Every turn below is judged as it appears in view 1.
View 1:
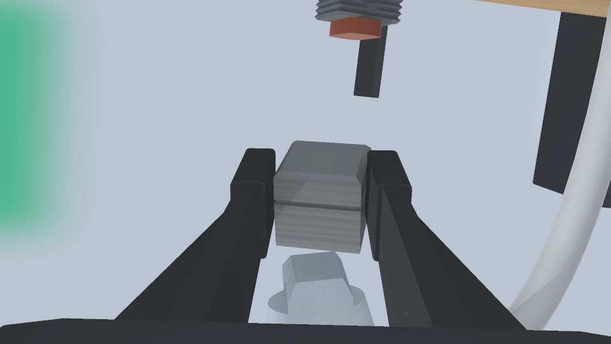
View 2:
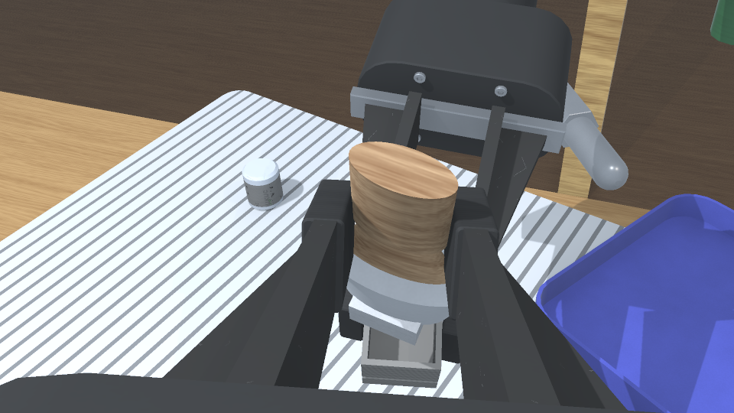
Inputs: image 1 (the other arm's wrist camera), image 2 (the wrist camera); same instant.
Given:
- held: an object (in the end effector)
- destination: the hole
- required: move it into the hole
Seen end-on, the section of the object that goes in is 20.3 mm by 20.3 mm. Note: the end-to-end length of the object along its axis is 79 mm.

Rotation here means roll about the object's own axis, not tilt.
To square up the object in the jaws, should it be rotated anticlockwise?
no

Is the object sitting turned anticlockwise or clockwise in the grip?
anticlockwise

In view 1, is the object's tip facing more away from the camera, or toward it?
toward

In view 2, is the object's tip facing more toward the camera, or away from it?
away
